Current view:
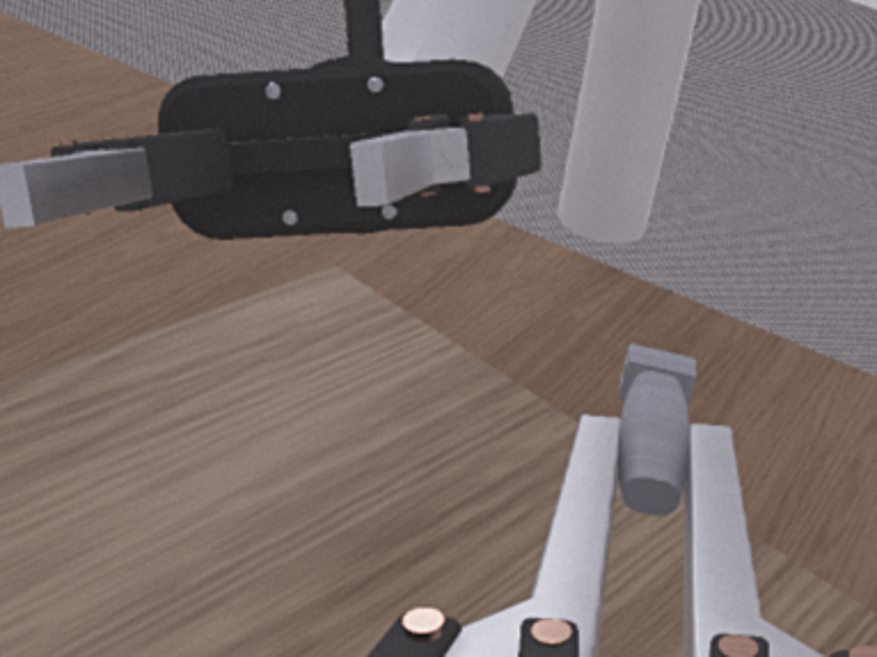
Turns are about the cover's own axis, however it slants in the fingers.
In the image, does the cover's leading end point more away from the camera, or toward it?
Away
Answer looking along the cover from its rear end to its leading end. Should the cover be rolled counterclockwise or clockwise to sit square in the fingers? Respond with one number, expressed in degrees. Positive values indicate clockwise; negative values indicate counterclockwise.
-9
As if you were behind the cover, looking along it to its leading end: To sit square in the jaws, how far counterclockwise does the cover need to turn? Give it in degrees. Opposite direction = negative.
+9
